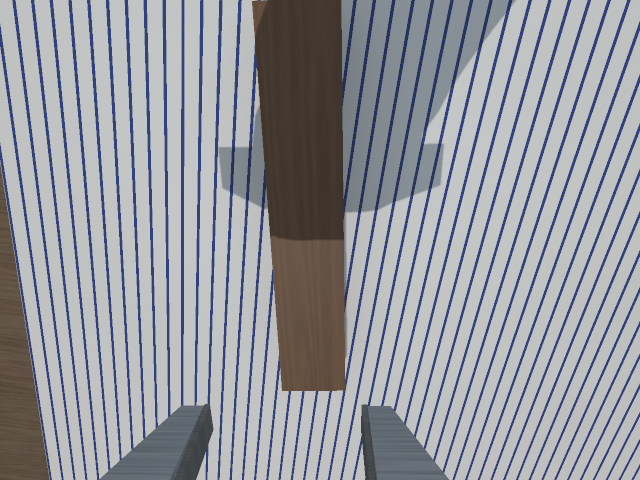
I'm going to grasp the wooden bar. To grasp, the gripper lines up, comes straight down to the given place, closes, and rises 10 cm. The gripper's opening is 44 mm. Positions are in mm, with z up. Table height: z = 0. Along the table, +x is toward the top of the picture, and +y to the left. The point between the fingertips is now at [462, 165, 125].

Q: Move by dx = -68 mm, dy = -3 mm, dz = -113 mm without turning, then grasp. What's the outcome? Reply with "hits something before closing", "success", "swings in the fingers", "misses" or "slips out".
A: success

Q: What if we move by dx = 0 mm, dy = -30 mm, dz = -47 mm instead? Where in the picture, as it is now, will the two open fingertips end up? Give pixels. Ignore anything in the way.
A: [318, 329] and [427, 329]
